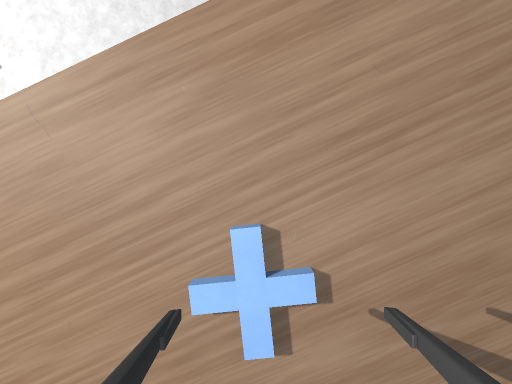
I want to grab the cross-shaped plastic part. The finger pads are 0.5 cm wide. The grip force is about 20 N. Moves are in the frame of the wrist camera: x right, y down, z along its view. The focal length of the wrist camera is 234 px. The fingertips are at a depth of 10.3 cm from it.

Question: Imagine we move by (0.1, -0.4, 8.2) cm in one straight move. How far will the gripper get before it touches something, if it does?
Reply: All the way

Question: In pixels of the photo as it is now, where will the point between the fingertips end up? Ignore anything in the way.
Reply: (271, 254)

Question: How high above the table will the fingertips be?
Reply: 1.8 cm
